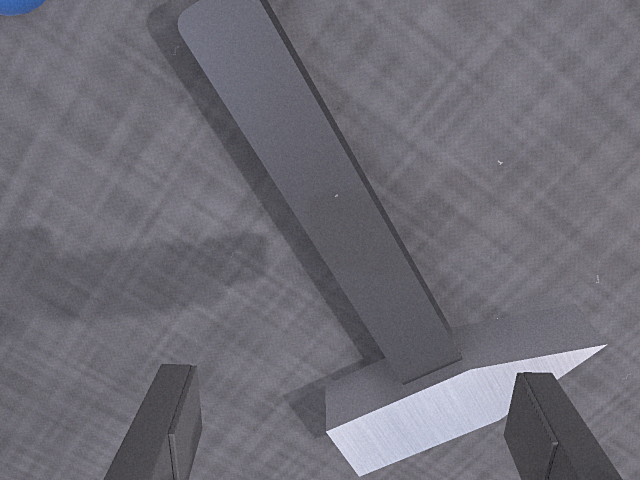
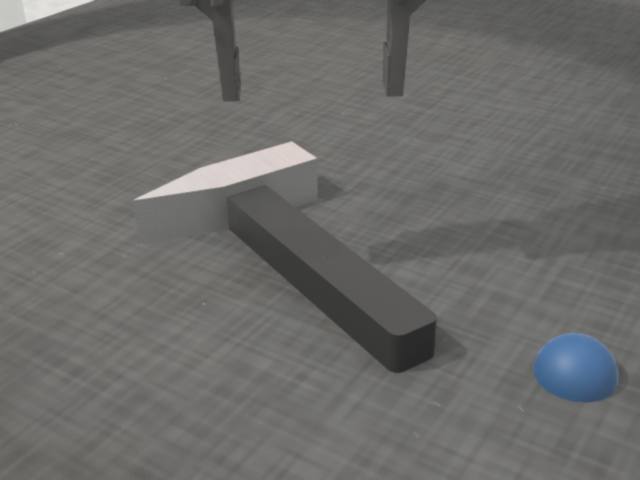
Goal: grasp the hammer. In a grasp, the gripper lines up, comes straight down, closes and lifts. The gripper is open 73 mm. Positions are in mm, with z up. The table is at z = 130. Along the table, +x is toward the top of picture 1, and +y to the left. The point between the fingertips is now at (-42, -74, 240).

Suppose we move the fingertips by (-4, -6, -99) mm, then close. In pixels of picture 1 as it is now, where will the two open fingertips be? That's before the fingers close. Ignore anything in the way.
(265, 237) and (447, 241)

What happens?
It swings in the fingers, since they grip too far from its center of mass.

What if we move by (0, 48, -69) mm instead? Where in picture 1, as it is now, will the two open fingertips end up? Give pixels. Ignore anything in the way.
(101, 262) and (310, 267)

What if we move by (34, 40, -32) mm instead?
(60, 211) and (337, 218)

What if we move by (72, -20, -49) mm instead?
(290, 53) and (569, 61)
